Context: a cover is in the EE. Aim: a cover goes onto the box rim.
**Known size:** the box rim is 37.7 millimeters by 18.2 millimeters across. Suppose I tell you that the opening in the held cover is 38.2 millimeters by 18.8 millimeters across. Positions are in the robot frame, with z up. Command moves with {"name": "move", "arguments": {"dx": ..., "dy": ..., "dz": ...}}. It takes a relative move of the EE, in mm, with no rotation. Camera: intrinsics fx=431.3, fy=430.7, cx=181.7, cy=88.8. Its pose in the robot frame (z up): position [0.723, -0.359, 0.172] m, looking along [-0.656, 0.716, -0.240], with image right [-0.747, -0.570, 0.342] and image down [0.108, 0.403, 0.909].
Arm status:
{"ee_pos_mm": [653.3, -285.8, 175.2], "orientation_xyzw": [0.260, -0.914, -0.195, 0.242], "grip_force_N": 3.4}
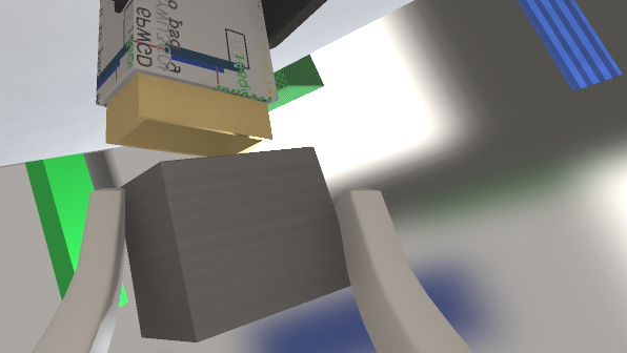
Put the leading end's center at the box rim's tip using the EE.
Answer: {"name": "move", "arguments": {"dx": 0.1, "dy": 5.6, "dz": -8.2}}
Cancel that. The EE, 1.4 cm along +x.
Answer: {"name": "move", "arguments": {"dx": 14.0, "dy": 0.0, "dz": 0.0}}
